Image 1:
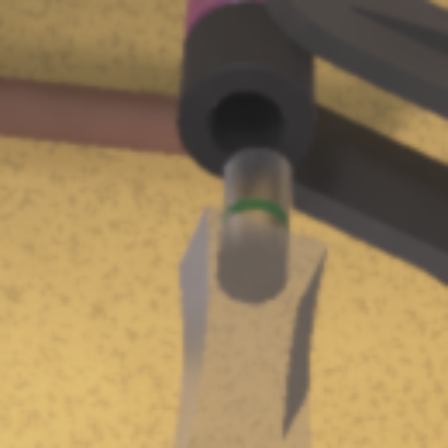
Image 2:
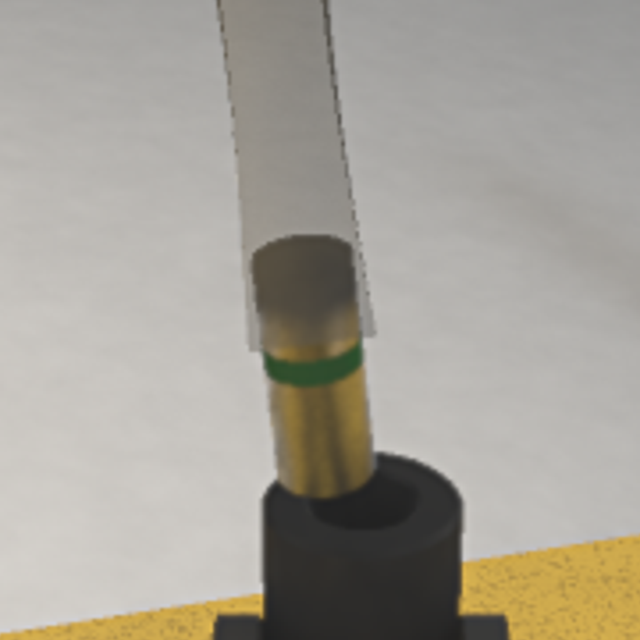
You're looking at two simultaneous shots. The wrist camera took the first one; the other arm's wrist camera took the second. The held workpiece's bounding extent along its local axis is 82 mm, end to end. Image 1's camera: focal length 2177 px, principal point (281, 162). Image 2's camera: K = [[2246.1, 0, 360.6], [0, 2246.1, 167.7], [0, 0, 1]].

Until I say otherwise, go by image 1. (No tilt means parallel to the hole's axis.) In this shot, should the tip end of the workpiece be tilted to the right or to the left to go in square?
It should be tilted to the left.
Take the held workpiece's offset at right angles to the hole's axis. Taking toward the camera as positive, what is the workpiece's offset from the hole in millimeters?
-3.0 mm
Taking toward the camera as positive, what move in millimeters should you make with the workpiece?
3.0 mm
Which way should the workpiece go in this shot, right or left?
It should go left.
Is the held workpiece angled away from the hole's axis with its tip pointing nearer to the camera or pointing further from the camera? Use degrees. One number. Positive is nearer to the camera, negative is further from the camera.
6
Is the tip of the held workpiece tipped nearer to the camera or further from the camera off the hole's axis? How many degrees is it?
6 deg nearer
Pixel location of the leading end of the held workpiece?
(258, 173)
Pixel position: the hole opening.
(246, 126)
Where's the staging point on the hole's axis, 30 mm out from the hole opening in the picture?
(241, 311)
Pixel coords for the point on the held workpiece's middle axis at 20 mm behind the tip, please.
(249, 314)
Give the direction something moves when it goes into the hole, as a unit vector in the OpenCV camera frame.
[0.00, -0.51, 0.86]
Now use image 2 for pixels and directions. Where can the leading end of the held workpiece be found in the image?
(326, 472)
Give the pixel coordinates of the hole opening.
(362, 498)
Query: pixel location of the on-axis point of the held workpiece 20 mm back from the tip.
(292, 180)
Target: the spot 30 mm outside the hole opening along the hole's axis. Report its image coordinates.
(366, 57)
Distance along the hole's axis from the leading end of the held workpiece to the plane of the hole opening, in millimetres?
3.3 mm
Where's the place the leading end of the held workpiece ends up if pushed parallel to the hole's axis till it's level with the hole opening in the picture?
(326, 518)
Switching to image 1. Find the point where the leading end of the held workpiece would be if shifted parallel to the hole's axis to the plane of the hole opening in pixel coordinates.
(258, 154)
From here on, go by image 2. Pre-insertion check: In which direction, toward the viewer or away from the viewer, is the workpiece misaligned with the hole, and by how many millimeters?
Toward the viewer, 2.3 mm
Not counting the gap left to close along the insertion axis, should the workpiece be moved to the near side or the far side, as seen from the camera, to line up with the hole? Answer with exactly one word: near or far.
far
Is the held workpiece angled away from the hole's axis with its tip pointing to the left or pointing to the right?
Right
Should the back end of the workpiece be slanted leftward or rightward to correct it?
It should be slanted rightward.
